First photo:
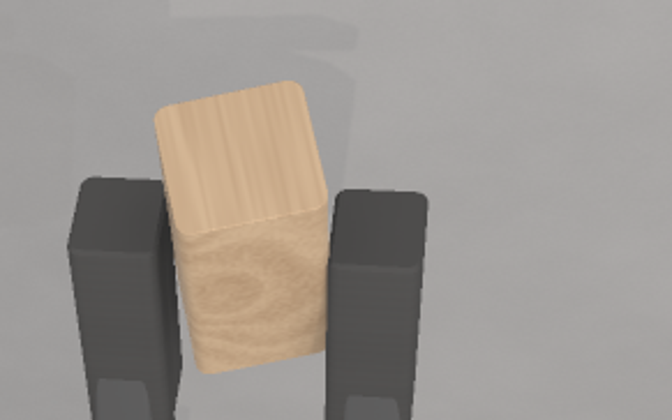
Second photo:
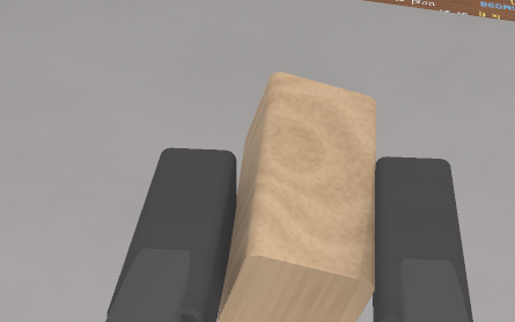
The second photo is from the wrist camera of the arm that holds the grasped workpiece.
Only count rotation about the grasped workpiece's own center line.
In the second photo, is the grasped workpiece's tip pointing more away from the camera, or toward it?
Away
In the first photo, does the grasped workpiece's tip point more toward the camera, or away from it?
Toward
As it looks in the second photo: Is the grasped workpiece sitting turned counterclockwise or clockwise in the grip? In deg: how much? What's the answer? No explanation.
17° clockwise
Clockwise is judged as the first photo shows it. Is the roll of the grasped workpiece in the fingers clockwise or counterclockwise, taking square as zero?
Counterclockwise
